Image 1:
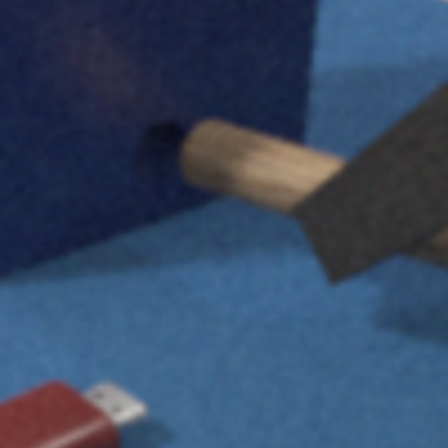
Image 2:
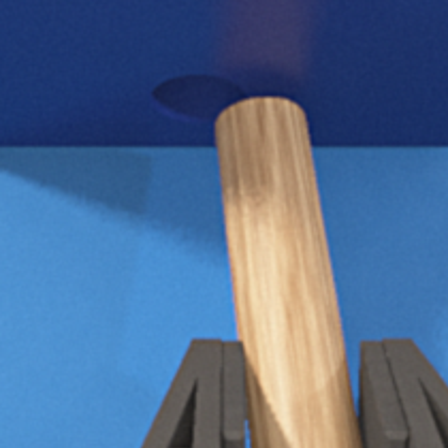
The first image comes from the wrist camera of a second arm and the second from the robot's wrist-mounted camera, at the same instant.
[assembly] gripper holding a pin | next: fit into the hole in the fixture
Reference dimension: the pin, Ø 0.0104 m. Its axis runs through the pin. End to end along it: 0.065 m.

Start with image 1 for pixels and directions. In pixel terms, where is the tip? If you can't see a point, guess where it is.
(204, 153)
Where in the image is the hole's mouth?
(159, 154)
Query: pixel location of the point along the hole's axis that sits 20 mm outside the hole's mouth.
(247, 202)
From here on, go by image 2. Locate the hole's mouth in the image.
(198, 99)
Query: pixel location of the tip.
(260, 124)
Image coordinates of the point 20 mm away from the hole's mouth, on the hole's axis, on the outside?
(195, 264)
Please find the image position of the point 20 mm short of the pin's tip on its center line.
(282, 283)
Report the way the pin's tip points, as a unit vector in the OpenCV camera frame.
[-0.10, -0.81, 0.58]
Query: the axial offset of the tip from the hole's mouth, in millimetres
3
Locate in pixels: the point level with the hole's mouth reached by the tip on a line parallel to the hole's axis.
(259, 103)
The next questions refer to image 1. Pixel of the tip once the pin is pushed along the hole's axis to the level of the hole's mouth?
(193, 147)
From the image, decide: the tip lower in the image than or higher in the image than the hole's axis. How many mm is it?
3 mm higher
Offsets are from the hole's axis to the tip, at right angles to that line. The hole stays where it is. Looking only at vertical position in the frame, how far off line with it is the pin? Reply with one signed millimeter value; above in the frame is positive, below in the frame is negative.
+3 mm
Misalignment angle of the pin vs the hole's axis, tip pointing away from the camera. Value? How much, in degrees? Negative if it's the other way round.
-1
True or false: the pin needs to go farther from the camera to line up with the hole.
False
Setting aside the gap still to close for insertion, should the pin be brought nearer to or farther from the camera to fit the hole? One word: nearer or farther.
nearer
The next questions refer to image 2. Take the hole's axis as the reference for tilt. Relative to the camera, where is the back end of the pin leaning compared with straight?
Toward the camera
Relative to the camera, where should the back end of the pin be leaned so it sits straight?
Away from the camera
